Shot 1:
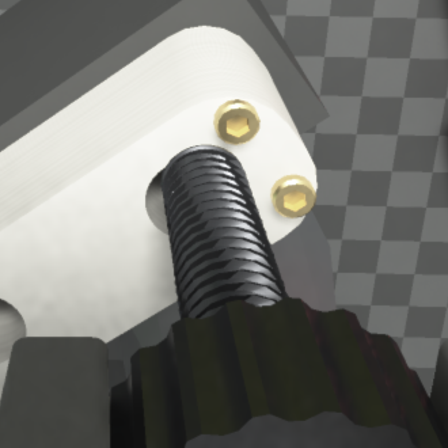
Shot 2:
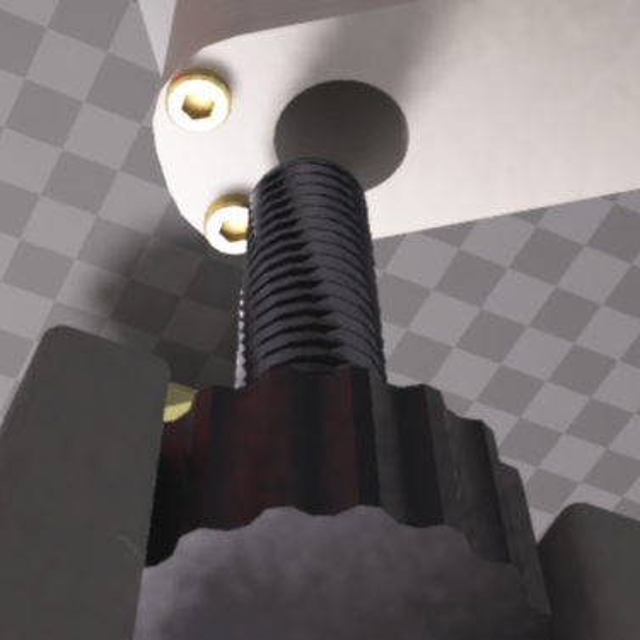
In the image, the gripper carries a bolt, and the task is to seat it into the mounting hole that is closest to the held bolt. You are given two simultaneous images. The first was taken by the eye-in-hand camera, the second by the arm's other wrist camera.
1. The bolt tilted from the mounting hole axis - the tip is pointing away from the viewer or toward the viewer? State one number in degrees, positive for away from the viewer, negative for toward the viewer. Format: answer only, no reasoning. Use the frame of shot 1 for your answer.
-2
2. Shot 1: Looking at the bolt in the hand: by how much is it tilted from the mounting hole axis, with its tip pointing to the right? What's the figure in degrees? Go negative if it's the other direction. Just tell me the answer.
-1
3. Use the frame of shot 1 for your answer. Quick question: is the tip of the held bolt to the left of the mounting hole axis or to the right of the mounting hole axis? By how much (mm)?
Right, 2 mm
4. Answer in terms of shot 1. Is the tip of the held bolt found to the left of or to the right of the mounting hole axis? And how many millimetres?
Right, 2 mm
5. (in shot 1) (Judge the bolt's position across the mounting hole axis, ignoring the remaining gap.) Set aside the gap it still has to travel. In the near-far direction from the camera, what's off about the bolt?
It's too near the camera.
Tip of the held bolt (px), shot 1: (203, 180)
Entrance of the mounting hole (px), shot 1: (191, 200)
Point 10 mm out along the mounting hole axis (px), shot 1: (198, 240)
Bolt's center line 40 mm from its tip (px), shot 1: (258, 412)
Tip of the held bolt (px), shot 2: (307, 207)
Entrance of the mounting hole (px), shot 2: (341, 139)
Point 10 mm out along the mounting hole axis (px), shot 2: (346, 194)
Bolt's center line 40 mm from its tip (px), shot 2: (315, 514)
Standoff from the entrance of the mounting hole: 5 mm
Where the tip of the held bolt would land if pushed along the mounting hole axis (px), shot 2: (307, 182)
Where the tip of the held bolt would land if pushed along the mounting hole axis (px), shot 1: (199, 164)
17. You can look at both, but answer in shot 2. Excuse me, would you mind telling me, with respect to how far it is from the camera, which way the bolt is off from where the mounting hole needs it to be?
Too far from the camera
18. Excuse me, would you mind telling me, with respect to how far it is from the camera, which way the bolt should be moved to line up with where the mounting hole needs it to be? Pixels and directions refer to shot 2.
Nearer the camera
